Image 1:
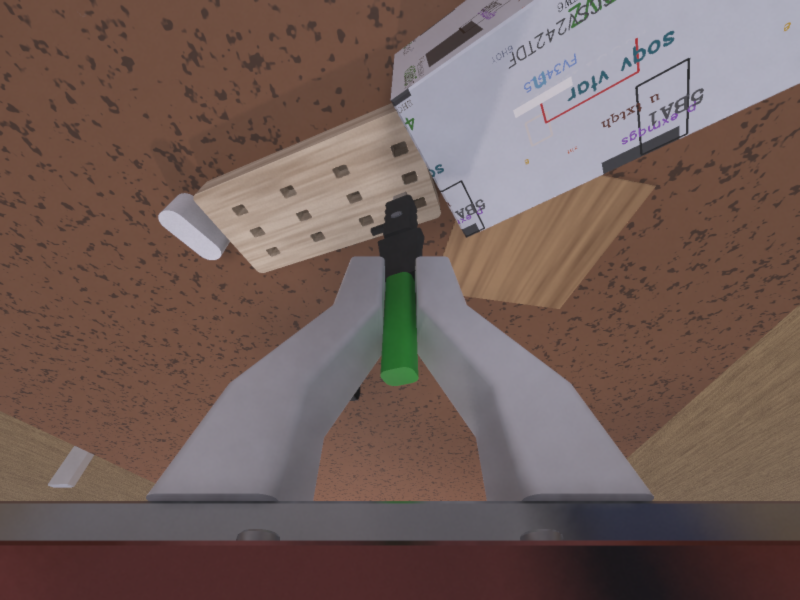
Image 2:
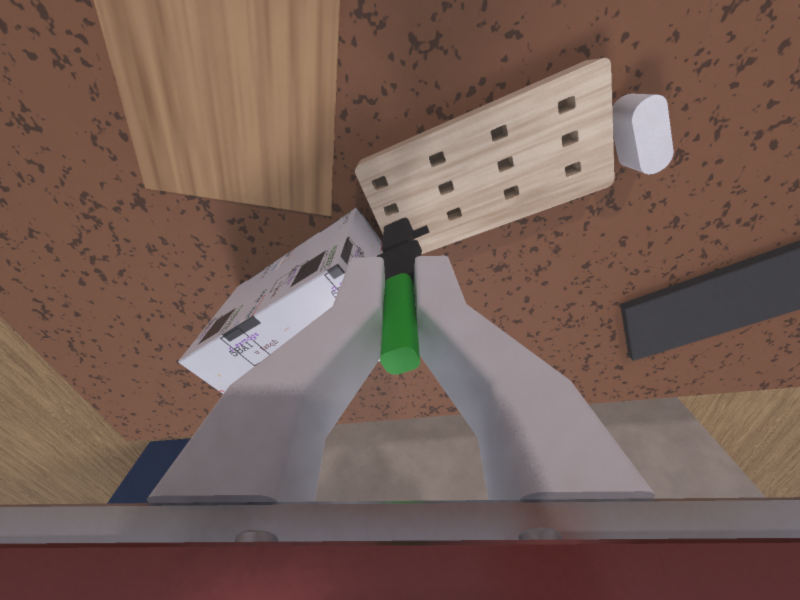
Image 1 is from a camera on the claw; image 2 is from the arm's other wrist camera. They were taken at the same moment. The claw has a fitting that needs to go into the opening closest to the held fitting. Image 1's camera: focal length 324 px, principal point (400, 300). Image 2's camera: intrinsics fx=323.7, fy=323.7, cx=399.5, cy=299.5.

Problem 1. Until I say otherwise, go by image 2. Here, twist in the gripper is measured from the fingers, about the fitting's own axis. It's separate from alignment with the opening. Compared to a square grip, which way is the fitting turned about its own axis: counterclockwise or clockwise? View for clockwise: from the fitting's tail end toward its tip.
Counterclockwise
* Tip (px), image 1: (401, 197)
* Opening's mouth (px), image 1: (409, 177)
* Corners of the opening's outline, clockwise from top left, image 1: (401, 175), (415, 170), (418, 180), (404, 185)
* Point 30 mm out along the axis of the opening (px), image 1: (411, 212)
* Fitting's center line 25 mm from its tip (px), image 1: (401, 231)
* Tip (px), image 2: (398, 224)
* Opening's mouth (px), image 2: (391, 210)
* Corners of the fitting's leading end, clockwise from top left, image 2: (390, 222), (403, 217), (407, 225), (394, 230)
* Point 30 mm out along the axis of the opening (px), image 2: (389, 233)
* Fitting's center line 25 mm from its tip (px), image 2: (399, 247)
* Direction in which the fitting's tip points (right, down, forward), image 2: [-0.01, -0.55, 0.83]
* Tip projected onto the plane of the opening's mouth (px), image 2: (398, 210)
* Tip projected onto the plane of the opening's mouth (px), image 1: (401, 177)
